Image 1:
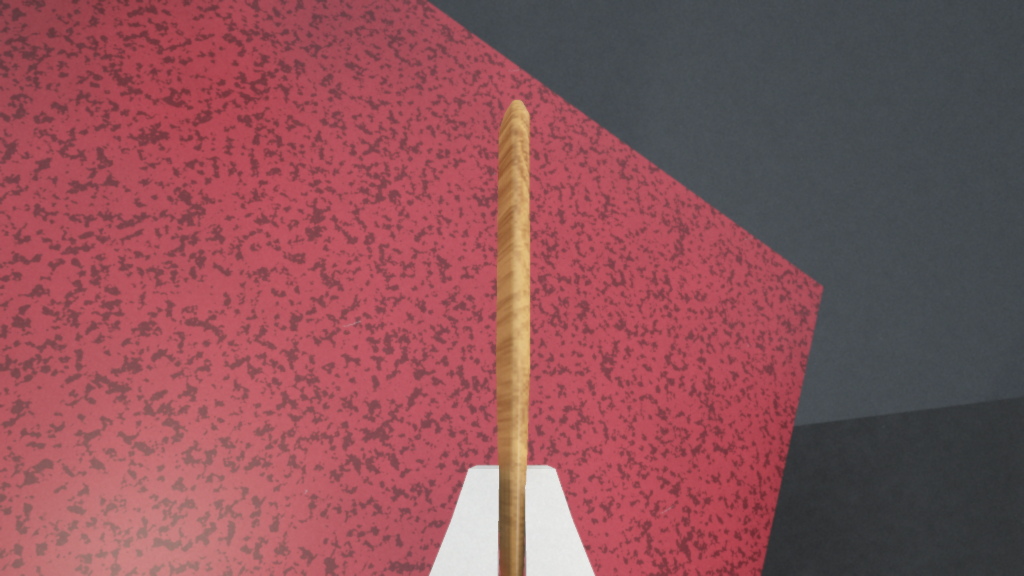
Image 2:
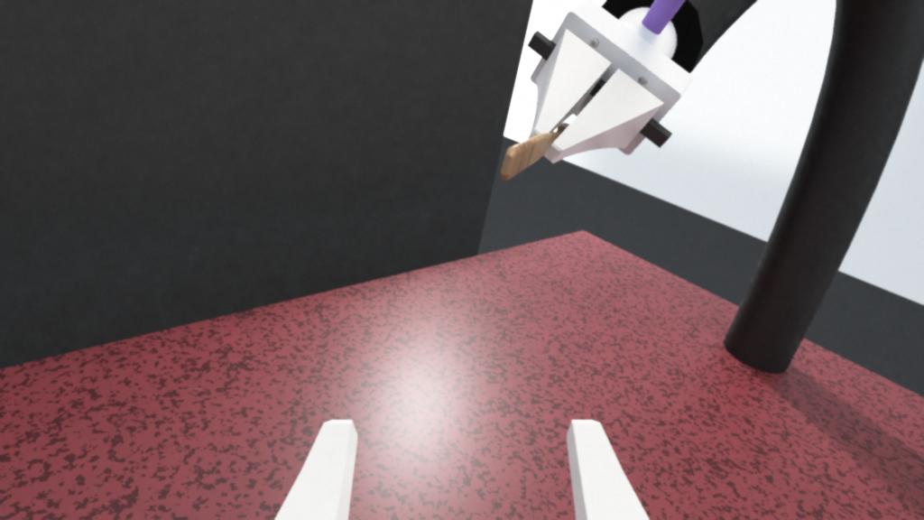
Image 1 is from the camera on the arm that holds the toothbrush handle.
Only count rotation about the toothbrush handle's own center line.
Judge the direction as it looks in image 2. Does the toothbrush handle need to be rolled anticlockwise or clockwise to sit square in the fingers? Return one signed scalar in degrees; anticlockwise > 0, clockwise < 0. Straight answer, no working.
-20

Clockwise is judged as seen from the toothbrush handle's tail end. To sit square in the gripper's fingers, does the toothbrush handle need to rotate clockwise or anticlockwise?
anticlockwise
